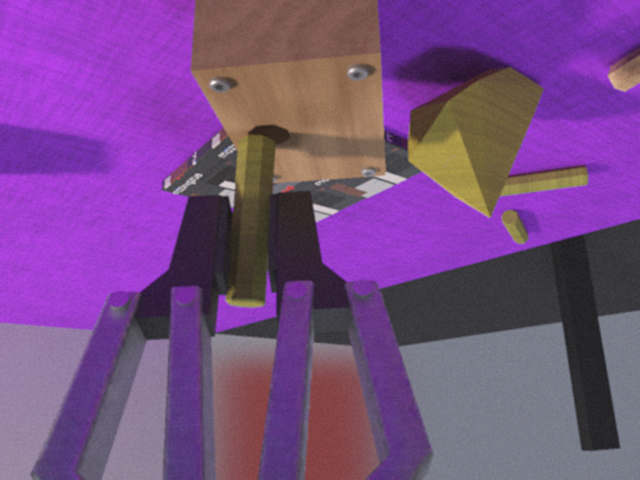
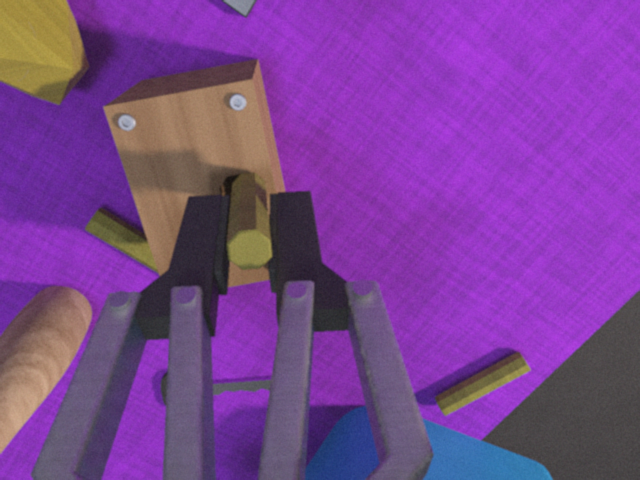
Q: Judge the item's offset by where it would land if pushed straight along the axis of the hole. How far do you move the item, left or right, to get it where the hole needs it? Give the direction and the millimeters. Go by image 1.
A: 3.4 mm right

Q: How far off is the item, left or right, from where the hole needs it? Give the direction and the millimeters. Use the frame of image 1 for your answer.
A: 3.4 mm left

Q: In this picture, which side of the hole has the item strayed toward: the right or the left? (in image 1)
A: It has strayed toward the left.

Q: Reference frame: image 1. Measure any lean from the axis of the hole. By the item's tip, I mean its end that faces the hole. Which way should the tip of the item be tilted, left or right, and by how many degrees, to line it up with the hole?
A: Left, 3 degrees

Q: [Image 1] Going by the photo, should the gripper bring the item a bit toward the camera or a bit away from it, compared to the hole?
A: A bit toward the camera, 2.1 mm.

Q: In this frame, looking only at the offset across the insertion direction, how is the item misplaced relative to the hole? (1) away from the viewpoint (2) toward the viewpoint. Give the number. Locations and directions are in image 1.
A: 1
